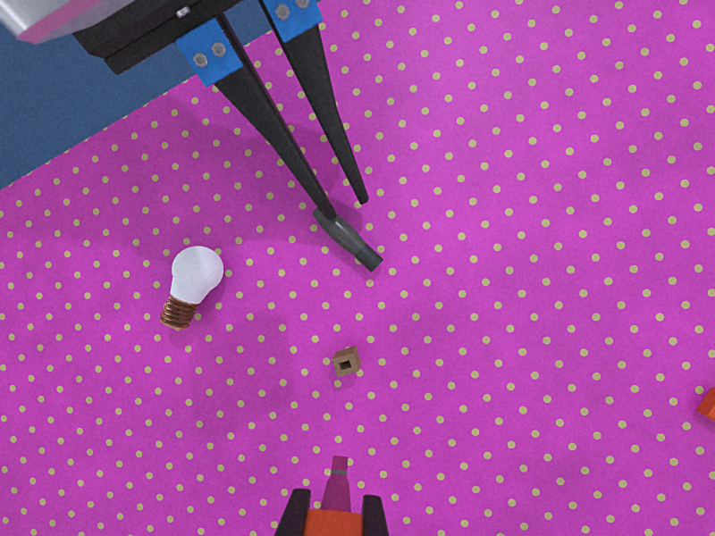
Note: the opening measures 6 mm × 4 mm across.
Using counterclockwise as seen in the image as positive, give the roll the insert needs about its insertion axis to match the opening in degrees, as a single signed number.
23

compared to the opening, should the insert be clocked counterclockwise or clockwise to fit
counterclockwise

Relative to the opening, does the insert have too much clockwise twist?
Yes.

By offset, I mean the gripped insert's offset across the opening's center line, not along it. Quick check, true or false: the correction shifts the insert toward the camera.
True

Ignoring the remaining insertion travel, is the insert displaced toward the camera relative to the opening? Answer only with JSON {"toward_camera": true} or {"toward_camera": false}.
{"toward_camera": false}

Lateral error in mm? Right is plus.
10.7 mm

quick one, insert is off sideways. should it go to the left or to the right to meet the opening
to the left

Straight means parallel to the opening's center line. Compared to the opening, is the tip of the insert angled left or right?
Left.

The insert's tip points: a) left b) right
a

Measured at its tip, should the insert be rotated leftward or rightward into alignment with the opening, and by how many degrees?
Rightward, 5°
